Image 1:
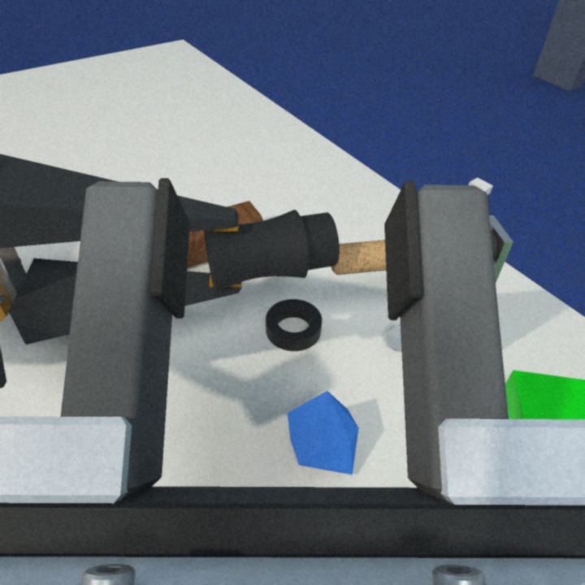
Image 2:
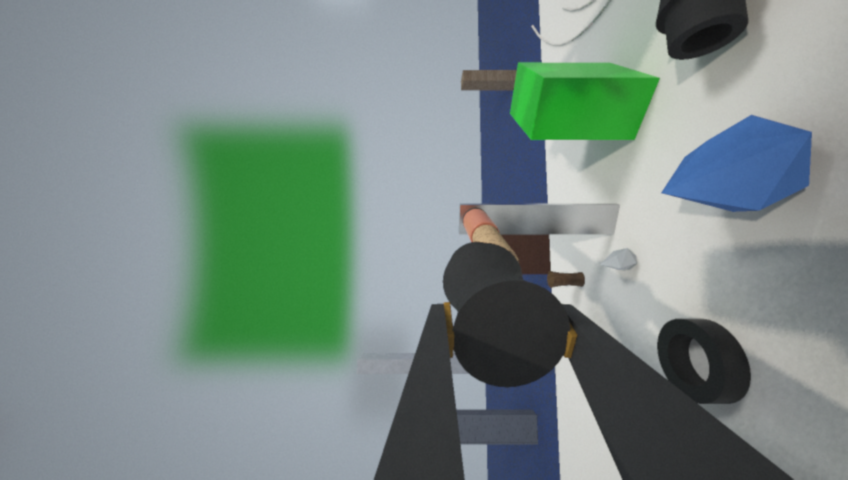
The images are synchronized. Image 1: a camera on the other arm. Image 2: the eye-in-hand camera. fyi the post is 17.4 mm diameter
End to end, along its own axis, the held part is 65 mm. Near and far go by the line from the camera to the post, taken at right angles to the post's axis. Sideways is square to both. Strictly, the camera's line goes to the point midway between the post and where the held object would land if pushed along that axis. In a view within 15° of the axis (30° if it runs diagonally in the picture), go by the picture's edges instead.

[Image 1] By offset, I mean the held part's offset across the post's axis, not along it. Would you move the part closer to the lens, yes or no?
No
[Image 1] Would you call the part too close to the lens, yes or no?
Yes
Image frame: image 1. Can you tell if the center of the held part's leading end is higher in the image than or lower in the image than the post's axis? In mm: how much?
higher, 11.3 mm
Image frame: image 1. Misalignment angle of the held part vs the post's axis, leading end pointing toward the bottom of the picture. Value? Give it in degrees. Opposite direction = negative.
-4
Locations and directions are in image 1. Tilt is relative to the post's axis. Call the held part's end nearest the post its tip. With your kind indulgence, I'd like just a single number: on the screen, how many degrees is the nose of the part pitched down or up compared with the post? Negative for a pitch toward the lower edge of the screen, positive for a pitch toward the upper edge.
+4°
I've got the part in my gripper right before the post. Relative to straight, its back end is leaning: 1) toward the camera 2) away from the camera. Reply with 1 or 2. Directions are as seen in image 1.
1
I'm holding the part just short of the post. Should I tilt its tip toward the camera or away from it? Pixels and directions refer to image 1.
Toward the camera.
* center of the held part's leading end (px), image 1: (330, 239)
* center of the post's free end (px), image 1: (332, 259)
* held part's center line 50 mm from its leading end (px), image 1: (238, 252)
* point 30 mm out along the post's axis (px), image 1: (278, 264)
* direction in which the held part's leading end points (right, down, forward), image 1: [0.96, -0.16, 0.21]
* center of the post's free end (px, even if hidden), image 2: (503, 266)
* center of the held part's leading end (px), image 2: (476, 268)
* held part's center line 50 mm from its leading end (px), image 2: (499, 313)
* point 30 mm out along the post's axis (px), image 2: (520, 294)
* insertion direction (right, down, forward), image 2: [0.00, -0.32, 0.95]
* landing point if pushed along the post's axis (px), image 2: (475, 267)
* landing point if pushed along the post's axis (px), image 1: (334, 239)
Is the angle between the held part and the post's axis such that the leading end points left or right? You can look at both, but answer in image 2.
left
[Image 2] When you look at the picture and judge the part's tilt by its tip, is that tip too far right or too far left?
The tip is too far left.
